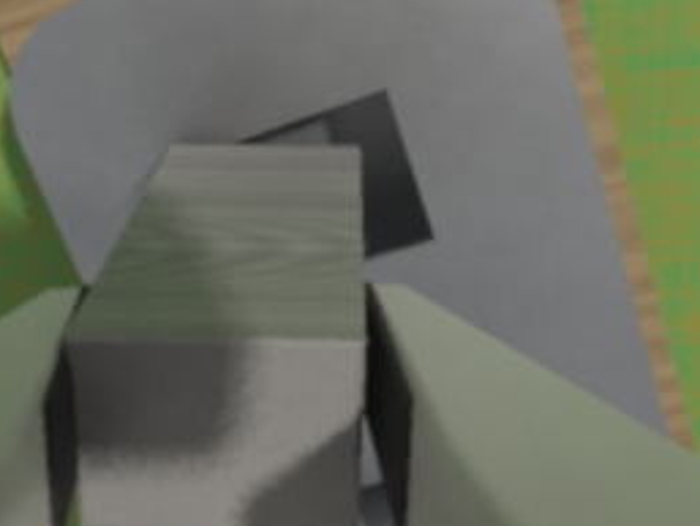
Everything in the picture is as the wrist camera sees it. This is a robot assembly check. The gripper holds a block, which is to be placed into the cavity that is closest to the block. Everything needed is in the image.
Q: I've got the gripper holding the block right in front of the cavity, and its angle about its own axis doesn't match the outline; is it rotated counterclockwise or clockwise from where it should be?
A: It's rotated 20° clockwise from where it should be.
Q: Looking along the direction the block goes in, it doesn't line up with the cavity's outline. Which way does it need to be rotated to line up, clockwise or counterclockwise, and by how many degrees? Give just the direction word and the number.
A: counterclockwise 20
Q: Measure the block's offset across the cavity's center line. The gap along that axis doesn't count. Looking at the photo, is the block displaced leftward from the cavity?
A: Yes
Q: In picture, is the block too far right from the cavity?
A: No
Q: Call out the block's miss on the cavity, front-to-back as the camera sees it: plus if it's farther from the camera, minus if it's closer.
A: +3 mm
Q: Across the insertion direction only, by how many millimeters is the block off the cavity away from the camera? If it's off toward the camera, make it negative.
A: +3 mm
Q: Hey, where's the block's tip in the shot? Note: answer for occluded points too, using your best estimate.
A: (265, 213)
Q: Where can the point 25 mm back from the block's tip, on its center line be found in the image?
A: (252, 274)
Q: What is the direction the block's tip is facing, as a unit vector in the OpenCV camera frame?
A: [0.07, -0.42, 0.90]
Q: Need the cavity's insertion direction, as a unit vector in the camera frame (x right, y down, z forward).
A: [0.07, -0.42, 0.90]
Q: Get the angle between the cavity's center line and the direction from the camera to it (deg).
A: 16
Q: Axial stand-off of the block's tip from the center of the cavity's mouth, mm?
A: 1 mm
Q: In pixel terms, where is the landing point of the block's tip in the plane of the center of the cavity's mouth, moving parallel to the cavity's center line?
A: (266, 210)
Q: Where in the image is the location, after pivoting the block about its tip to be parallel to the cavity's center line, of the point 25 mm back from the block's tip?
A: (252, 274)
